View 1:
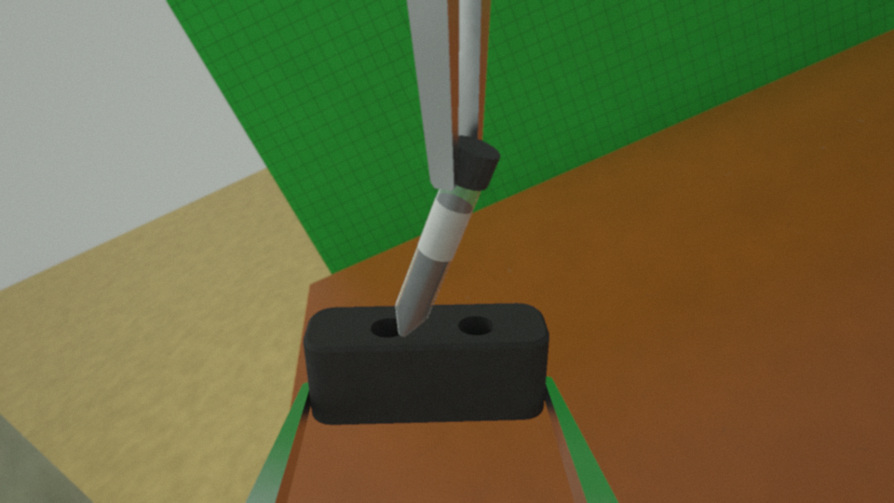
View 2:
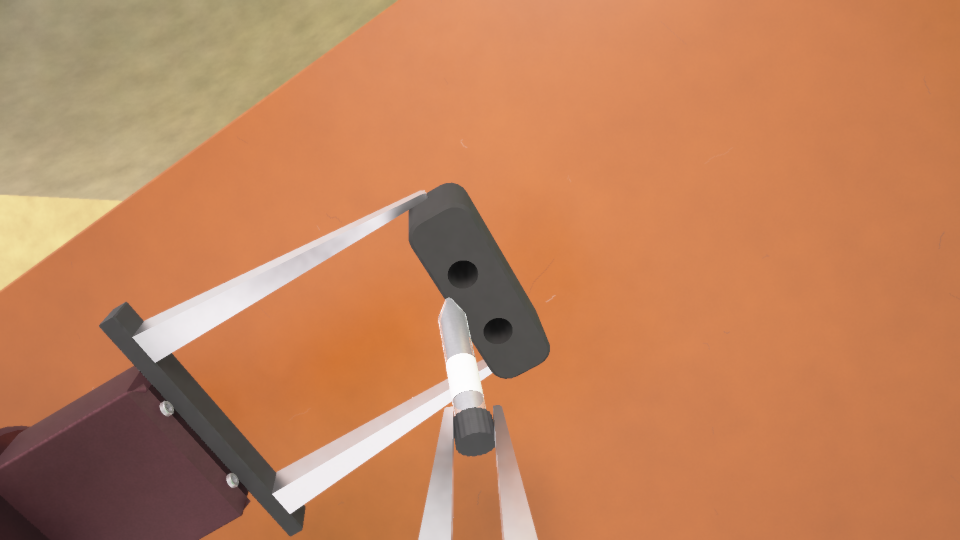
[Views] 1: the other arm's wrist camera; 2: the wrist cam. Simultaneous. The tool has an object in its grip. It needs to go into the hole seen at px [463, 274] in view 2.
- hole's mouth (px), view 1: x=388, y=327
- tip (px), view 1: x=402, y=333
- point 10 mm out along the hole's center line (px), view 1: x=386, y=293
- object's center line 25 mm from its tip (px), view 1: x=436, y=249
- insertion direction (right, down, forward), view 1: [0.01, 0.90, 0.43]
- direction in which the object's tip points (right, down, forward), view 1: [-0.32, 0.81, 0.49]
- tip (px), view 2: x=448, y=300
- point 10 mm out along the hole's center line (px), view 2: x=465, y=288
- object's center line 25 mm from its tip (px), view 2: x=461, y=364
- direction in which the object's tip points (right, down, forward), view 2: [-0.16, -0.67, 0.73]
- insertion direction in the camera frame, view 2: [-0.08, -0.38, 0.92]
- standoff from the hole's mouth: 2.7 mm
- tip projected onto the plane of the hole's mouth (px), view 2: x=448, y=296
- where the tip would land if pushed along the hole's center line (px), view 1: x=403, y=343
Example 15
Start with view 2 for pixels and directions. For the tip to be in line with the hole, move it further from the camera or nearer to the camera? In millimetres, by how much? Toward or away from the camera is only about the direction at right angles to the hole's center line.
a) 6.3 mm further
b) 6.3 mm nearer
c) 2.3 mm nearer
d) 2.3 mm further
b
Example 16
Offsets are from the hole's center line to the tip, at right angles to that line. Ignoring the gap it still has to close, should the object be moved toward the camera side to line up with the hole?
Yes
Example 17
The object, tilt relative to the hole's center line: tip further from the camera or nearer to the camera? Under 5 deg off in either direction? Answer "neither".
nearer
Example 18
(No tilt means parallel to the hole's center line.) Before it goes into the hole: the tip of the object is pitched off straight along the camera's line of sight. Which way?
Toward the lens
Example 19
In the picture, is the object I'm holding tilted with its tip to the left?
Yes
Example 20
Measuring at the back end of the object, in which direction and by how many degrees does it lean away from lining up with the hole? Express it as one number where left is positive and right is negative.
-2°
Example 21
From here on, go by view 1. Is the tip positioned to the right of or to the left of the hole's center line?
right
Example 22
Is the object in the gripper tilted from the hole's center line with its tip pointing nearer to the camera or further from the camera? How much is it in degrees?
7 deg further
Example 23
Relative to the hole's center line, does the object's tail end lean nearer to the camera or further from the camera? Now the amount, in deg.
7 deg nearer
